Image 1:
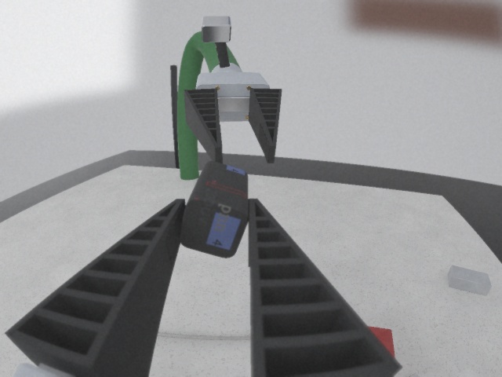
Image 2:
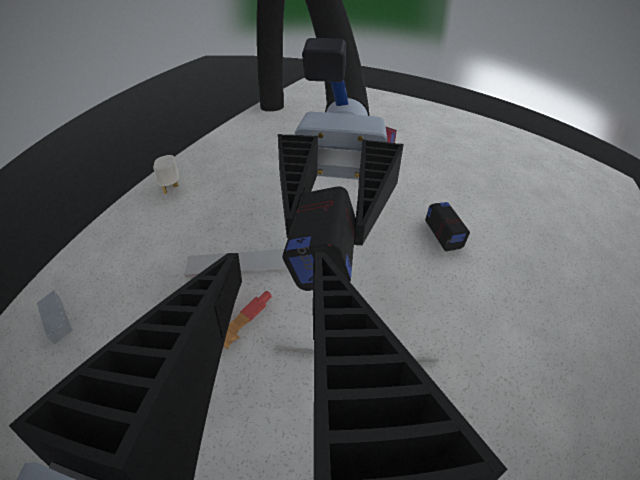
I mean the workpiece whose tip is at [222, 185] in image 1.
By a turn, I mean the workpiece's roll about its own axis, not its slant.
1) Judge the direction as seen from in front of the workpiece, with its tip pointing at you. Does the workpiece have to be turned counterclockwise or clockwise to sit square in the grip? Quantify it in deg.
clockwise, 18.8°
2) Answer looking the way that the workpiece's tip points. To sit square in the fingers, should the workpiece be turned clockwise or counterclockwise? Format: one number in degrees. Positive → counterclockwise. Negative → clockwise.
18.8
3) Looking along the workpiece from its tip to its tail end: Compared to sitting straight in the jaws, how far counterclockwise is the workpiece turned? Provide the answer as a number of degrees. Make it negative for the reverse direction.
18.8
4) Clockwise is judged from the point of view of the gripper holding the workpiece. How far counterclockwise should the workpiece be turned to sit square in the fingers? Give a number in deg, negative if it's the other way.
18.8
